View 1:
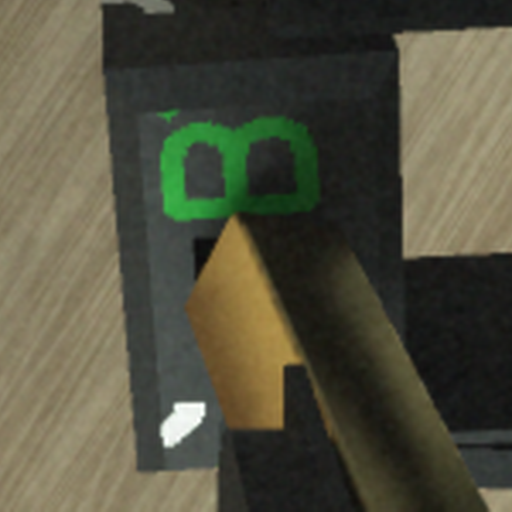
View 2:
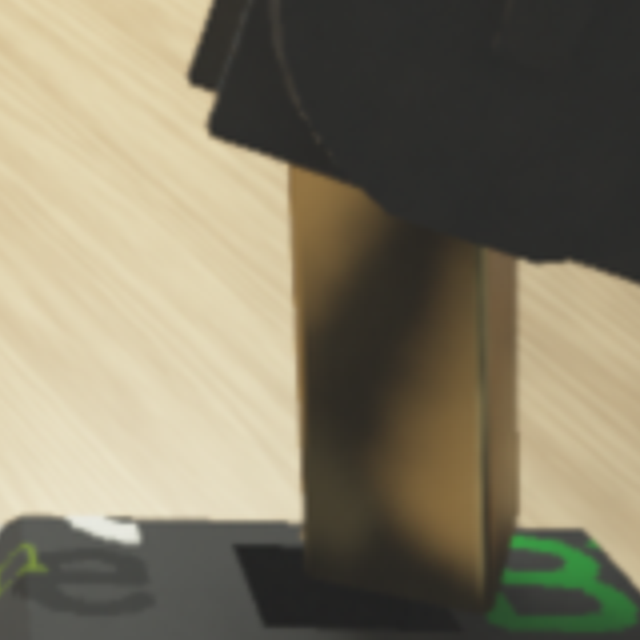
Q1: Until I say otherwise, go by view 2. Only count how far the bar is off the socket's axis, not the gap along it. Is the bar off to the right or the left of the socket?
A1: It's off to the right.
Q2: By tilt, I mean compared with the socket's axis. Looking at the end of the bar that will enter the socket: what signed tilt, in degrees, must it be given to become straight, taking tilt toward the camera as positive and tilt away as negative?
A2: 13.4°
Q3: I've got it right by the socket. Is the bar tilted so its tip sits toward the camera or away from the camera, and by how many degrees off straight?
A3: Tip away from the camera, 13.4°
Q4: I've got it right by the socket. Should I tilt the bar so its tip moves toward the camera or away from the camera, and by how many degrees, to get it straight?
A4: Tip toward the camera, 13.4°
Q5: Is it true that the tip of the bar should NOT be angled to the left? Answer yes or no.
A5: no
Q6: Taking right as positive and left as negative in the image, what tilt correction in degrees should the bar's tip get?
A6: -3.3°
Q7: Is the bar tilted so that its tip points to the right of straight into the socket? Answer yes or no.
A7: yes
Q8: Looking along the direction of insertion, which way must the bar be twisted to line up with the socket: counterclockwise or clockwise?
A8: counterclockwise
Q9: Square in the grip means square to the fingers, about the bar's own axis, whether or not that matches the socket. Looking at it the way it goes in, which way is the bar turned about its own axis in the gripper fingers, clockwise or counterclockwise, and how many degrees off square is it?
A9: 22.8° clockwise
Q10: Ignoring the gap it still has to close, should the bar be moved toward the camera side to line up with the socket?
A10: Yes
